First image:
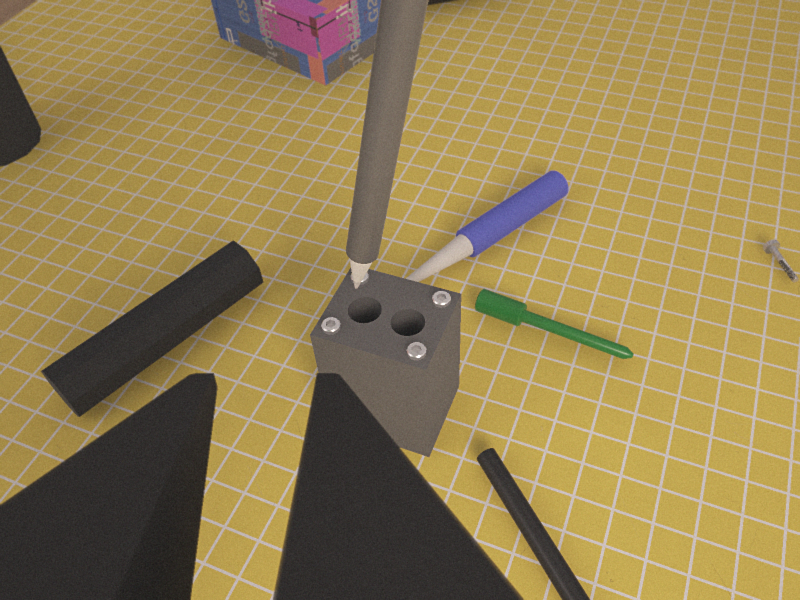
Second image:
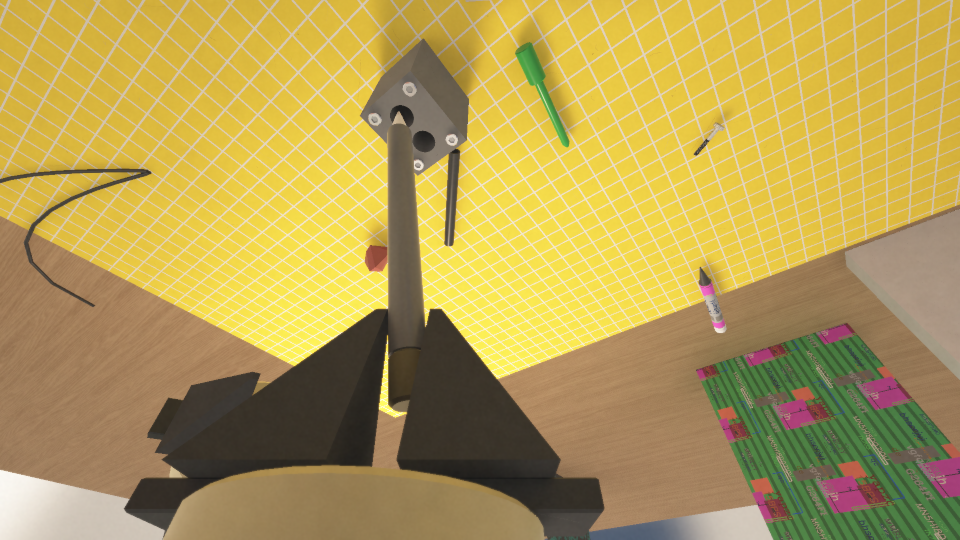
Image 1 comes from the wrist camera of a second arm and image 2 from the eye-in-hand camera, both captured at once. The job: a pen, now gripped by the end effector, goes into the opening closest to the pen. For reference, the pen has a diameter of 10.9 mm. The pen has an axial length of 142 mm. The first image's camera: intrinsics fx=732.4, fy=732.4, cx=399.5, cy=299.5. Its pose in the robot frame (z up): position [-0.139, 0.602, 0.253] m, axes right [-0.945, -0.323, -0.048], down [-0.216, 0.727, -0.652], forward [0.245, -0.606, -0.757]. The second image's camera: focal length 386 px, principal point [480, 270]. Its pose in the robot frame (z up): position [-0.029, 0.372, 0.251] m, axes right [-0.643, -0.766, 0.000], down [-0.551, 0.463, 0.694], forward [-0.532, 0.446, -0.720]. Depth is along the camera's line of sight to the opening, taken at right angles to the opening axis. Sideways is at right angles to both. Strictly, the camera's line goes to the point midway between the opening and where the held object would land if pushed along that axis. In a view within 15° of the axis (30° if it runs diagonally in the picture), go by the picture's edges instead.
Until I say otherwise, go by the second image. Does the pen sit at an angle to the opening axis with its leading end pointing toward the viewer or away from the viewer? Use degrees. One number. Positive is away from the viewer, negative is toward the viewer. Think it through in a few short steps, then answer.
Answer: Leading end at [398, 112]
50 mm back along its center line: [401, 178]
If it were straight, that would be at [379, 164]
The difference has a component of 6.2 px away from the viewer
At about 2.17 px/mm, that's 6.2 / 2.17 = 2.9 mm
Its tail end leans asin(2.9 / 50) = 3° that way, so its leading end points toward the viewer
=> -3

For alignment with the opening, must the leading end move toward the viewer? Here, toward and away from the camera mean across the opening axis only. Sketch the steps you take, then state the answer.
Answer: The second image: leading end at [398, 112], opening at [402, 117]
The first image: leading end at [356, 287], opening at [364, 309]
Let g be the gap along the axis, d the offset away from the second image's camera, and s the offset to the right in the second image
s ≈ -2.2 mm
In the second image it looks -1.4 mm out along the axis: 0.42 g + 0.91 d + 0.01 s = -1.4
In the first image it looks 8.1 mm out along the axis: 0.65 g - 0.76 d - 0.04 s = 8.1
Solving: g = 6.9 mm, d = -4.7 mm
=> no

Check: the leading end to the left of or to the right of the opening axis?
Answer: left
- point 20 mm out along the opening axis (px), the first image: [359, 270]
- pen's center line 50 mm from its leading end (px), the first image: [374, 180]
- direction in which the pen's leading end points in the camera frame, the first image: [-0.15, 0.61, 0.78]
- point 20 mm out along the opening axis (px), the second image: [395, 134]
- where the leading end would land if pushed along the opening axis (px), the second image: [400, 106]
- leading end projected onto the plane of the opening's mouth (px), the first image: [358, 300]

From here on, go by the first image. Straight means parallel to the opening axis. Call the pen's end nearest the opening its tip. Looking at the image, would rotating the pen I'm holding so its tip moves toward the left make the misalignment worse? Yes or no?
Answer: Yes

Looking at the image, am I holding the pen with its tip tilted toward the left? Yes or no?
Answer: Yes

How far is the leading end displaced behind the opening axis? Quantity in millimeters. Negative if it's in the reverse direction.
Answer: +4.8

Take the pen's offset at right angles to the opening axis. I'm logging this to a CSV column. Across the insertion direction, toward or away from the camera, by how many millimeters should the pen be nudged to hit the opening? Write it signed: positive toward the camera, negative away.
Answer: 4.8
